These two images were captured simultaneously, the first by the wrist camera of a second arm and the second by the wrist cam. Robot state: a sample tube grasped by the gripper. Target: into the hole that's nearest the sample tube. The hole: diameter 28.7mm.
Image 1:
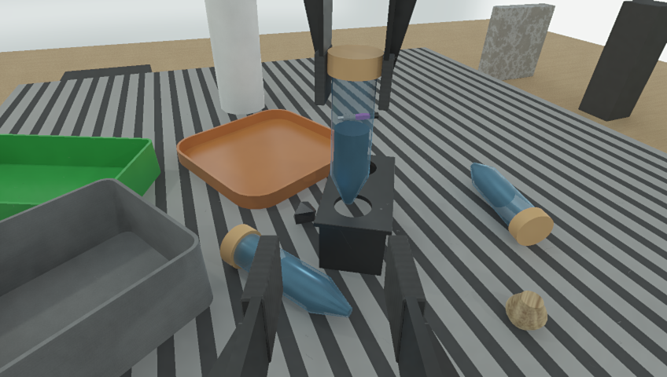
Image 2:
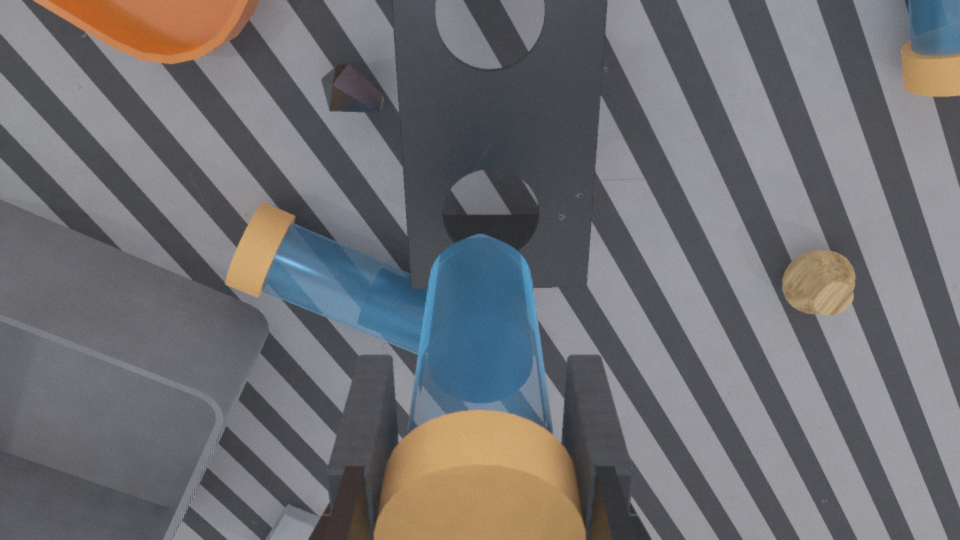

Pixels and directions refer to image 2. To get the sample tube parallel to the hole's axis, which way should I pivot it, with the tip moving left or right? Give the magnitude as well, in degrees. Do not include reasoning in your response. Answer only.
0 deg

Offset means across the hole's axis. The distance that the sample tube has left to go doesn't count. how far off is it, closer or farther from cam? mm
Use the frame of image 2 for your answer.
farther, 6 mm

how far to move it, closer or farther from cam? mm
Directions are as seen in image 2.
closer, 6 mm

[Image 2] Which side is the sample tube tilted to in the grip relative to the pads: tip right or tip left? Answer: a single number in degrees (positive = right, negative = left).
0

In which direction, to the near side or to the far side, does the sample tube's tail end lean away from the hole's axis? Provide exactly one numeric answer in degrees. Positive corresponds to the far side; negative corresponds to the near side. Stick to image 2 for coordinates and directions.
-1

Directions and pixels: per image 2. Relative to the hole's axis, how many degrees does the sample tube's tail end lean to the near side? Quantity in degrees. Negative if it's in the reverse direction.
+1
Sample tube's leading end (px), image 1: (348, 201)
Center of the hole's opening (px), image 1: (352, 205)
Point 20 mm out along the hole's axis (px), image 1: (354, 183)
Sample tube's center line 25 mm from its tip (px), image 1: (349, 172)
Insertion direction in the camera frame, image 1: [-0.02, 0.82, 0.57]
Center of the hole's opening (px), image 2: (490, 215)
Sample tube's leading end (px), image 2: (480, 244)
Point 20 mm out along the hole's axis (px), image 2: (491, 244)
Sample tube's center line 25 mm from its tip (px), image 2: (480, 285)
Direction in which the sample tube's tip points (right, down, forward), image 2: [0.00, -0.46, 0.89]
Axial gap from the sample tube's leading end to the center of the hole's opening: 7 mm
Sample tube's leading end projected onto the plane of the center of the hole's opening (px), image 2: (480, 234)
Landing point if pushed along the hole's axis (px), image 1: (347, 209)
